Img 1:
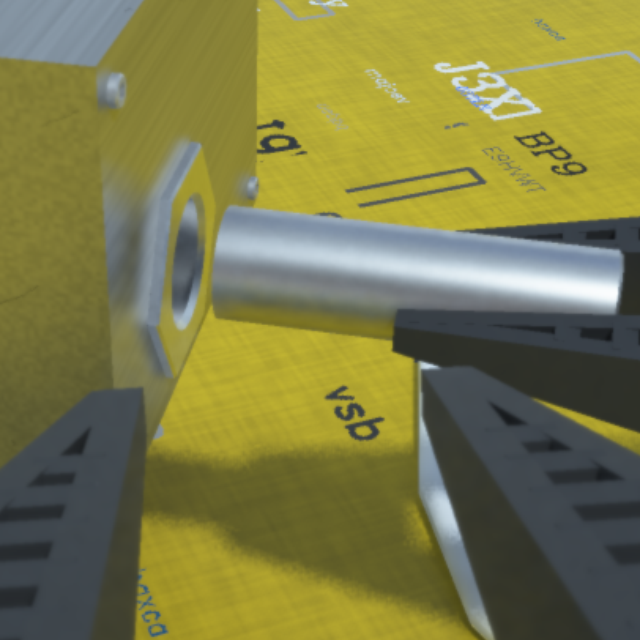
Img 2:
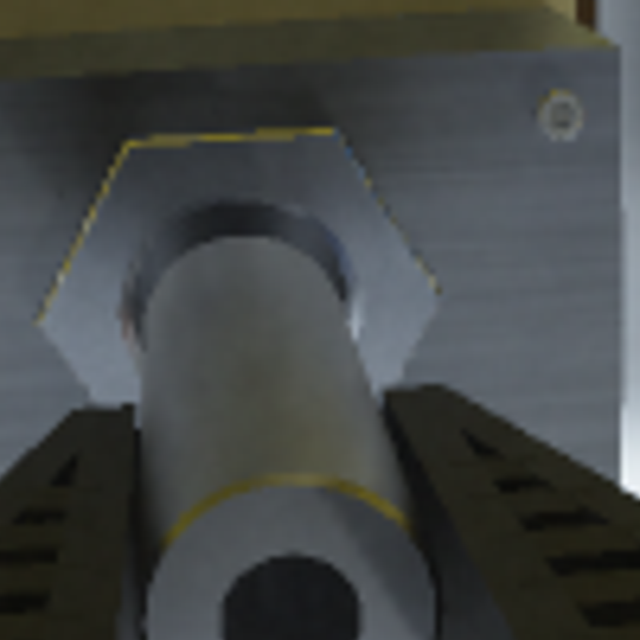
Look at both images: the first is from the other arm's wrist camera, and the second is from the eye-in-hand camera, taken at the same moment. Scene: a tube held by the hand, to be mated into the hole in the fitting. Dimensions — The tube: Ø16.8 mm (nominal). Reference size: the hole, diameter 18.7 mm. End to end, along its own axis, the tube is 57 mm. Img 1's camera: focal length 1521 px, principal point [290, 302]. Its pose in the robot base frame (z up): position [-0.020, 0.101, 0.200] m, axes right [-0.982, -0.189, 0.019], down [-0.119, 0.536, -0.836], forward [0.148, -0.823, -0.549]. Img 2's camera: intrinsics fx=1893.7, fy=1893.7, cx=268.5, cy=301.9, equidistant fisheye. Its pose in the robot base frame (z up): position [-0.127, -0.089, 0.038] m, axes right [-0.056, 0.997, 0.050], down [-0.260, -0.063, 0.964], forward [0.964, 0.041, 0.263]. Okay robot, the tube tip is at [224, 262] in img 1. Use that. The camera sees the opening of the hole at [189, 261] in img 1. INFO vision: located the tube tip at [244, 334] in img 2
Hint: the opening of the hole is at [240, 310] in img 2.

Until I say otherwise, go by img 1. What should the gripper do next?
It's lined up and straight, so push it straight in.
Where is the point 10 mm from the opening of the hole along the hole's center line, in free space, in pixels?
[255, 269]
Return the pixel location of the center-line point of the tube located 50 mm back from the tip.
[568, 303]
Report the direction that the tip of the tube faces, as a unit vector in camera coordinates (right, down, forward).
[-0.98, -0.12, 0.15]
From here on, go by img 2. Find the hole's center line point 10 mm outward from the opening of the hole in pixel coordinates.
[246, 343]
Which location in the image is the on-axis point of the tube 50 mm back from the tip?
[283, 573]
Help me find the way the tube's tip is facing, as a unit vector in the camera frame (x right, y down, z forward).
[-0.06, -0.26, 0.96]
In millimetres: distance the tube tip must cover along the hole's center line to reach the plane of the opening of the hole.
5 mm
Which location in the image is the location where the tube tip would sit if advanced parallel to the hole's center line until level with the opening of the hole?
[241, 317]
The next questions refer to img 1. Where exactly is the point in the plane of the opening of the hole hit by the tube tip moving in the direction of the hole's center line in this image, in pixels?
[189, 257]
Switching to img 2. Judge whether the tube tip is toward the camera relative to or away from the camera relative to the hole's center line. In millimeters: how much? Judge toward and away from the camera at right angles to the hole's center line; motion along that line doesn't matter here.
away, 1 mm
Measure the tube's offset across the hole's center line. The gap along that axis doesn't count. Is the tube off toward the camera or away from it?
away
